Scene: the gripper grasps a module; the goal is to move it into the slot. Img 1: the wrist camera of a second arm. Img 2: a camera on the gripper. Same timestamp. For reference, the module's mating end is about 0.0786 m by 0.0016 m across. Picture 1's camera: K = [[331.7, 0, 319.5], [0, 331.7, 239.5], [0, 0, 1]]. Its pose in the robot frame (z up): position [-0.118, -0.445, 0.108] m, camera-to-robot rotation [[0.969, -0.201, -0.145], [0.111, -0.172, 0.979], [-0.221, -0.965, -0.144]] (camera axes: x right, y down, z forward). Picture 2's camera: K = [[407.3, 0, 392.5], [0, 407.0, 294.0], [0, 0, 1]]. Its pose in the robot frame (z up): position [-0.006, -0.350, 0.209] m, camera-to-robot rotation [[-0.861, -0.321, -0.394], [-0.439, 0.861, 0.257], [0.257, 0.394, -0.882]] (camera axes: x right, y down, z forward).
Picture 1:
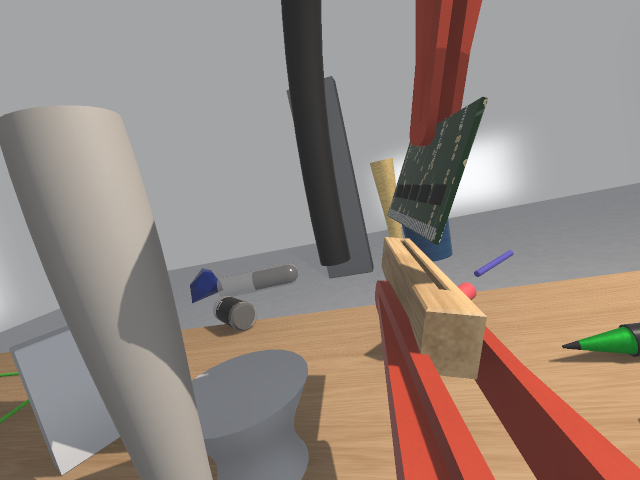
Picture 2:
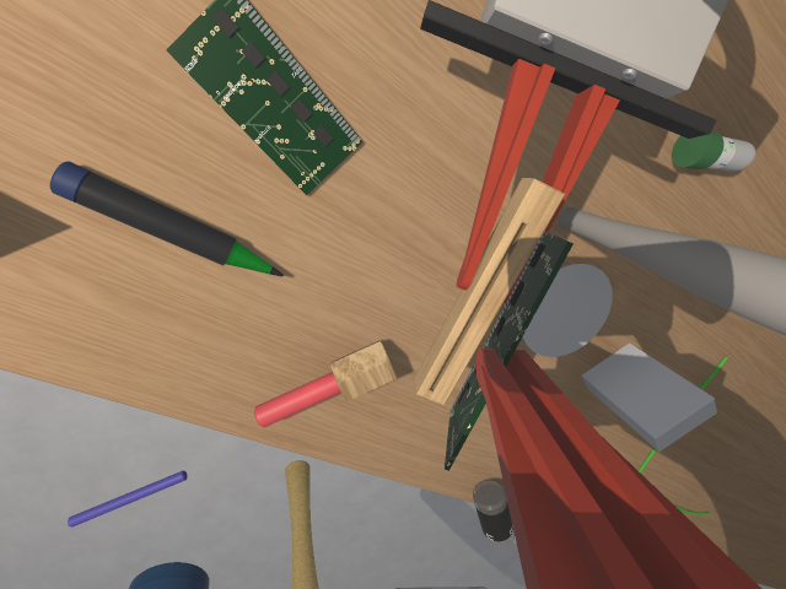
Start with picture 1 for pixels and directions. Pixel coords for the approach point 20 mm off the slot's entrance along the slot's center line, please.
(422, 205)
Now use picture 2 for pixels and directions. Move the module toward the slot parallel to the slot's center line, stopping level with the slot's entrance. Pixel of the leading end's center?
(488, 317)
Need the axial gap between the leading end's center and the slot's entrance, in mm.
11.7
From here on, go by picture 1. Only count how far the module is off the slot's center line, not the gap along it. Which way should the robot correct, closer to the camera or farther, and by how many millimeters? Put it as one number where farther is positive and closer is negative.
+1.6 mm
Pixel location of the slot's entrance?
(416, 256)
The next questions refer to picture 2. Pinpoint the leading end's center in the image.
(495, 327)
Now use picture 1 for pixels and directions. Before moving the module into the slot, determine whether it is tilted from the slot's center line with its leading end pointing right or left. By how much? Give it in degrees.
11.1° left
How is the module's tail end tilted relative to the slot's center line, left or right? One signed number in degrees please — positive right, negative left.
+11.1
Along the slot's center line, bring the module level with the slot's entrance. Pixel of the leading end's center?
(401, 255)
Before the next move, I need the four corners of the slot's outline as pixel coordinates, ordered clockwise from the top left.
(400, 239), (404, 239), (446, 287), (439, 287)
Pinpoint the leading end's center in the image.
(405, 226)
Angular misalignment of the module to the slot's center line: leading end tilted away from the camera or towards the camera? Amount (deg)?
3.4° towards
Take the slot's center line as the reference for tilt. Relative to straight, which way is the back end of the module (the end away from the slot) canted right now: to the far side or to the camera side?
Far side
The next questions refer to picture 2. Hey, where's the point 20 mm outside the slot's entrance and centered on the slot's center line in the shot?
(486, 331)
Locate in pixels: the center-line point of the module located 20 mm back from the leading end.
(499, 345)
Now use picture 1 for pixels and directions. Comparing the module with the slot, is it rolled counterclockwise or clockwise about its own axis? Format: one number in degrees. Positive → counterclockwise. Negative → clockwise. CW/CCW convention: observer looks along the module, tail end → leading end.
+2.7
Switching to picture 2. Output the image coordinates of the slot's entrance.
(475, 313)
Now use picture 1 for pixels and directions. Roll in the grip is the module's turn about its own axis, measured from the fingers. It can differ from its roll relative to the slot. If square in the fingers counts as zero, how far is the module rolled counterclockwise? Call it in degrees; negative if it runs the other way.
-20.6
